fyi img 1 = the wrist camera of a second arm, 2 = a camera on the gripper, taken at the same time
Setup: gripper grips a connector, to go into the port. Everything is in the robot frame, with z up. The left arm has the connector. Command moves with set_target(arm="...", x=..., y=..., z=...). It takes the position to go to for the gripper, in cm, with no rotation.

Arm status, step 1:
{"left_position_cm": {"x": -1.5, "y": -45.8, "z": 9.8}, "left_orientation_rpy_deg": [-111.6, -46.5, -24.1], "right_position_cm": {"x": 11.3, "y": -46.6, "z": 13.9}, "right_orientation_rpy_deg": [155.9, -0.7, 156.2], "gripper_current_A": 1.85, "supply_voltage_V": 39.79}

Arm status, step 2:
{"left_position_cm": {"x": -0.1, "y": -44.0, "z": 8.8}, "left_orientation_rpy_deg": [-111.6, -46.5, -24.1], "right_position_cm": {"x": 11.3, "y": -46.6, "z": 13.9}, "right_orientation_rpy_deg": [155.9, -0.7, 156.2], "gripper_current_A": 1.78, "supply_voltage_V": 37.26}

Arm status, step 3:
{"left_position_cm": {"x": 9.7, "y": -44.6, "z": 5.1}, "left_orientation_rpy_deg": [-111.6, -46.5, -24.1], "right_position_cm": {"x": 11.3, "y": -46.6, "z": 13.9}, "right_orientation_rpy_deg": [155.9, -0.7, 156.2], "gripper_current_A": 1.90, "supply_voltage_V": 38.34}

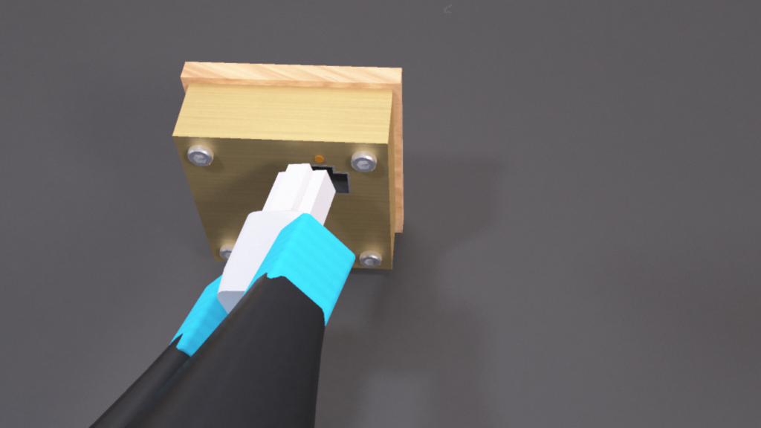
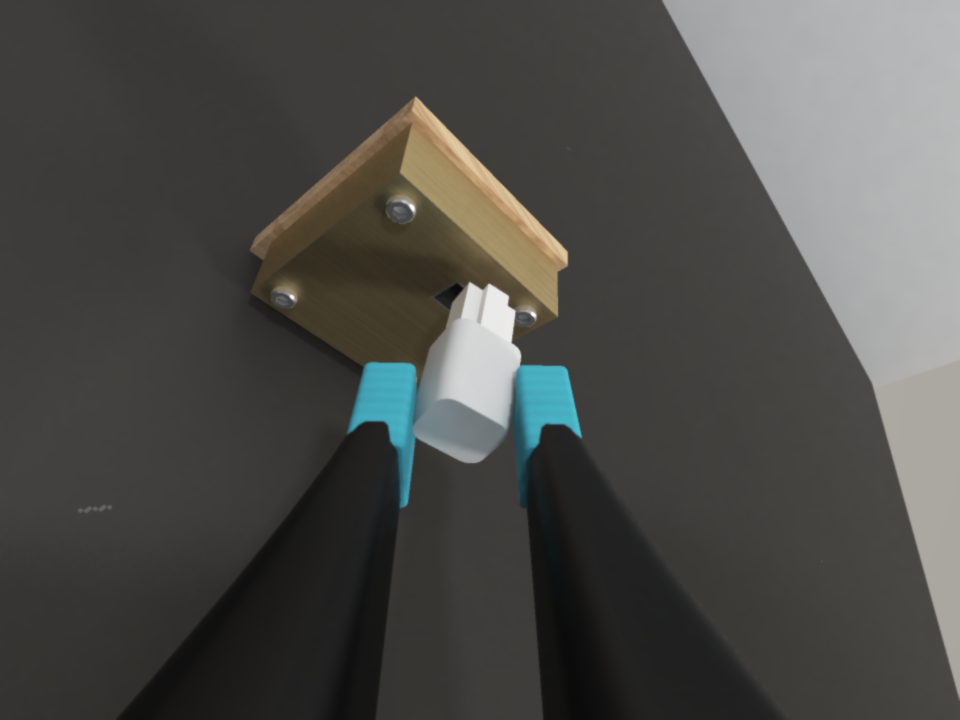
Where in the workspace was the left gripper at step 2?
{"x": -0.1, "y": -44.0, "z": 8.8}

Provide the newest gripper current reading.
1.90 A
